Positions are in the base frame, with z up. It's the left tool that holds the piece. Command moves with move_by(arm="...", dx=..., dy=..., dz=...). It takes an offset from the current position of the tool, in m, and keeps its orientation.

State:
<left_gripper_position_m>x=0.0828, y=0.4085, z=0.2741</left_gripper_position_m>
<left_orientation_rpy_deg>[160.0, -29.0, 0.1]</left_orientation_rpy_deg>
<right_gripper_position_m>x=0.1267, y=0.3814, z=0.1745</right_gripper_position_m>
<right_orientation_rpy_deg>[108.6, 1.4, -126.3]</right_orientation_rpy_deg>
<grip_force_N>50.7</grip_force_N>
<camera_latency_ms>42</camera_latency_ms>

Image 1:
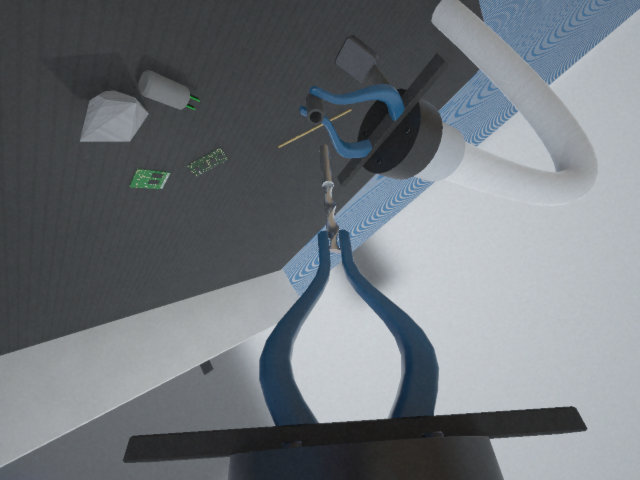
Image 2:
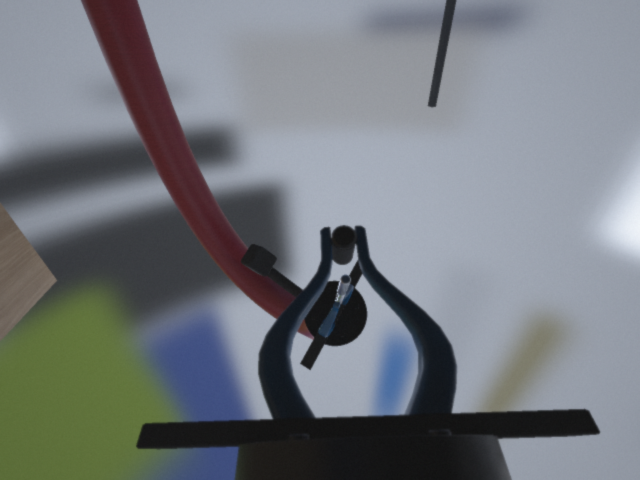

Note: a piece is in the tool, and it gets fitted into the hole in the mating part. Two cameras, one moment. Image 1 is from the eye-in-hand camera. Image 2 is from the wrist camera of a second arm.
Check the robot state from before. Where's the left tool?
x=0.0828, y=0.4085, z=0.2741
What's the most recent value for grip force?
50.7 N
